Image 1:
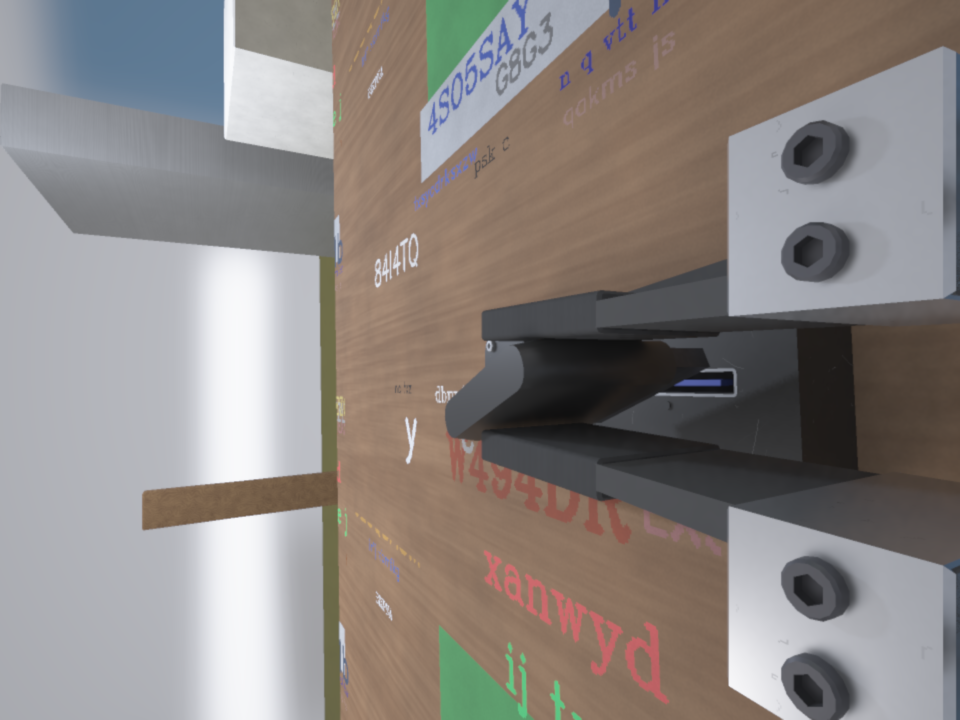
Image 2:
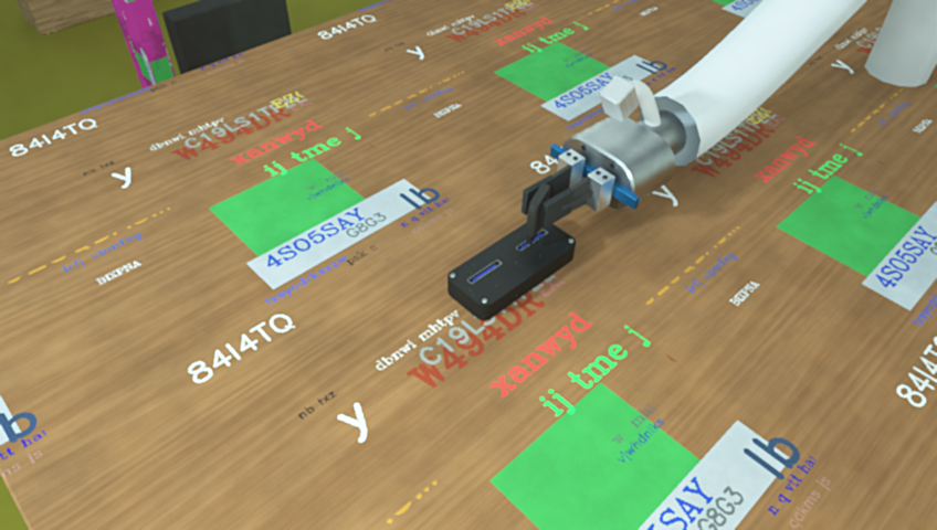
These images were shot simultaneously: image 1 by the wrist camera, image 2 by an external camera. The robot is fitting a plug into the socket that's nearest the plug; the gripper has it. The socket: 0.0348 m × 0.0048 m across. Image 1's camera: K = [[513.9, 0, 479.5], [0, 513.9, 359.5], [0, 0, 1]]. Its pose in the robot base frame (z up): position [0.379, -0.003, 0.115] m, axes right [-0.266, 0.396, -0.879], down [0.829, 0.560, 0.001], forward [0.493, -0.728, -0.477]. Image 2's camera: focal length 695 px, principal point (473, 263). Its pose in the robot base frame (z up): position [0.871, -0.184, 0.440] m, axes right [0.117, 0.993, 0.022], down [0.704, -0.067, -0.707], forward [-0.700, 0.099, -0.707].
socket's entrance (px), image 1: (666, 383)
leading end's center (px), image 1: (647, 389)
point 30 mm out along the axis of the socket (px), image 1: (564, 386)
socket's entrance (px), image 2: (531, 240)
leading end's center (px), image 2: (535, 232)
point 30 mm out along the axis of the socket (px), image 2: (534, 214)
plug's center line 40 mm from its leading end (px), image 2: (539, 197)
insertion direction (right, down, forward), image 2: [-0.02, 0.71, 0.71]
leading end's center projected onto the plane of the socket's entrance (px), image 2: (534, 239)
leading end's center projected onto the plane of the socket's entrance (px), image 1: (674, 388)
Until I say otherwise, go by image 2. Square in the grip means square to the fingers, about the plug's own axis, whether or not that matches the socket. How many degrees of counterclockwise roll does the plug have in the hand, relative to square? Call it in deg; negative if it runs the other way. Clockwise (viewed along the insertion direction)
25
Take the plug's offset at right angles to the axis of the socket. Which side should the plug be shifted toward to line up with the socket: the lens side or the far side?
the lens side
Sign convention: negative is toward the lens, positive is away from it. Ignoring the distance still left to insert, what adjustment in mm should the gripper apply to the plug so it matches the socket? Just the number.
-0.9
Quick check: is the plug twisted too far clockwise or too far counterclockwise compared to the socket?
counterclockwise
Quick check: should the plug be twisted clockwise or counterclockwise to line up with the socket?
clockwise
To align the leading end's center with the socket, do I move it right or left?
left
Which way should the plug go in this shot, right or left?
It should go left.
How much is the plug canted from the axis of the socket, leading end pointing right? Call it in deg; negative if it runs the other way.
0
